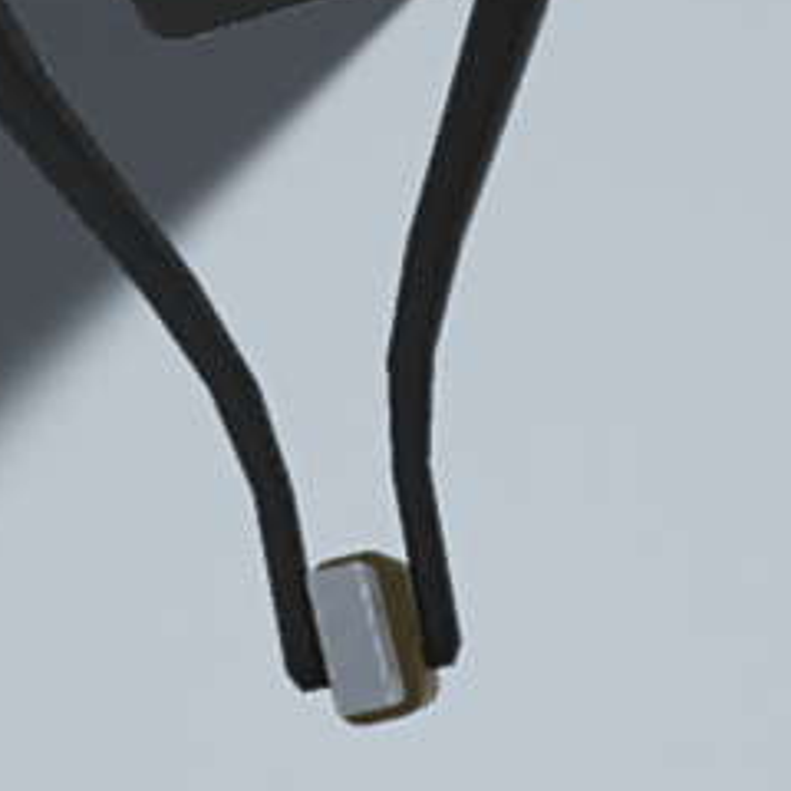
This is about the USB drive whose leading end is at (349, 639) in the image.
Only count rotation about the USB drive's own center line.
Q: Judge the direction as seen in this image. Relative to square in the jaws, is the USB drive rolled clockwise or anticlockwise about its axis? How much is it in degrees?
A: anticlockwise, 3.1°

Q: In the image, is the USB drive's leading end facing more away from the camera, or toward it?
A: toward

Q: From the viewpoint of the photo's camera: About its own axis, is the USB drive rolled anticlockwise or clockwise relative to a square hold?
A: anticlockwise
